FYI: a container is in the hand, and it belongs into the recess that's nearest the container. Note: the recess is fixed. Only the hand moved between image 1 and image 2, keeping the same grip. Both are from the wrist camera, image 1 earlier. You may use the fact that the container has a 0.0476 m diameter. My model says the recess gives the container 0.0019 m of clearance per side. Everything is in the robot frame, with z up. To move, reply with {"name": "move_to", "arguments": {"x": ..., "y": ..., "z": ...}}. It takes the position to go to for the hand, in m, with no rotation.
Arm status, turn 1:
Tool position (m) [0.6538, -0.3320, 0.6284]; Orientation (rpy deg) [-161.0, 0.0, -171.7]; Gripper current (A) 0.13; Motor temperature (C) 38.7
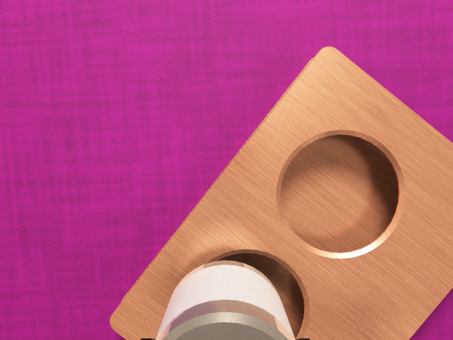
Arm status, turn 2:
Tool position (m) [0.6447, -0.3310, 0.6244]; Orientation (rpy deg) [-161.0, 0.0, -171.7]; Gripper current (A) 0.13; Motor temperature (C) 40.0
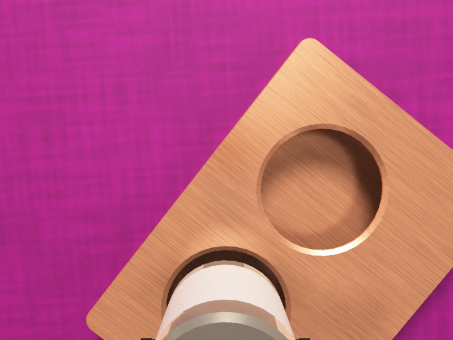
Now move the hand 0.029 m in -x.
{"name": "move_to", "arguments": {"x": 0.6157, "y": -0.3310, "z": 0.6244}}

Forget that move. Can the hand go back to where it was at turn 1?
{"name": "move_to", "arguments": {"x": 0.6538, "y": -0.3320, "z": 0.6284}}
